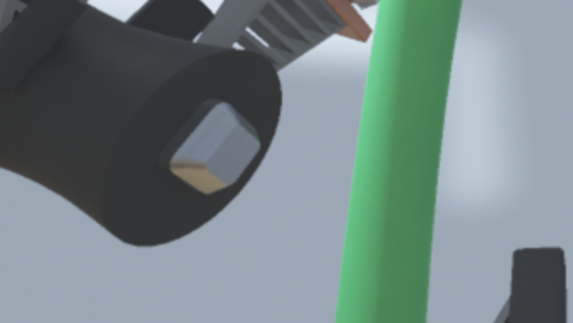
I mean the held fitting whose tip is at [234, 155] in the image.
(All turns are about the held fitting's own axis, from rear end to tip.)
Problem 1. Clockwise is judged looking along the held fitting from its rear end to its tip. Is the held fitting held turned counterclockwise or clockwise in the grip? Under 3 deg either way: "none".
Counterclockwise
